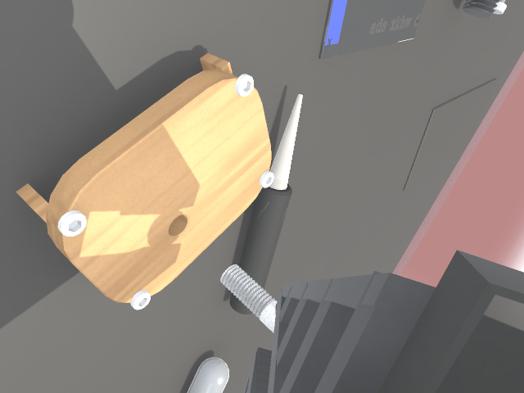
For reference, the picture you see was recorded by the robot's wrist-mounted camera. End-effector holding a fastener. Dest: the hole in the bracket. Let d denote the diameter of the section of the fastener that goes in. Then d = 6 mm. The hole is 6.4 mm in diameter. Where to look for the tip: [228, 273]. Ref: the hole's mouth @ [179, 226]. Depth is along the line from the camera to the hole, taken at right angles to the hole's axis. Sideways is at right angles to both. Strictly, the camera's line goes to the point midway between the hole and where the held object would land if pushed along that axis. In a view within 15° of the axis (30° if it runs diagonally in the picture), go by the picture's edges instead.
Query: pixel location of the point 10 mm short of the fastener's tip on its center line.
[257, 299]
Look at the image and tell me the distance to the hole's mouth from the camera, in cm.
11.6 cm
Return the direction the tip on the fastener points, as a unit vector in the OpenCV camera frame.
[-0.71, -0.55, 0.44]
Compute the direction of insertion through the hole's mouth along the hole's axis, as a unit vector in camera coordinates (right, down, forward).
[-0.73, -0.45, 0.51]
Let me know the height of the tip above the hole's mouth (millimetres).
20.1
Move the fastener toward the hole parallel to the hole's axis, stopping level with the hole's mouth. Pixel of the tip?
[177, 233]
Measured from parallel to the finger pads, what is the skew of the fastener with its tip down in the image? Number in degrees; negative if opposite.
-7
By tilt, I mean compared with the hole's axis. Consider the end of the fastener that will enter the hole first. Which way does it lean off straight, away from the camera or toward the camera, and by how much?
Toward the camera, 5°
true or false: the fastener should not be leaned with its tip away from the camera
false
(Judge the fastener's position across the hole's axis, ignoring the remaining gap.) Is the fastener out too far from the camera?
Yes
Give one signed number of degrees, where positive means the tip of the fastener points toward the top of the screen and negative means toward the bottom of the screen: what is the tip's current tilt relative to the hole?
5
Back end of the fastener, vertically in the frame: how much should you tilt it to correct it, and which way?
5°, up
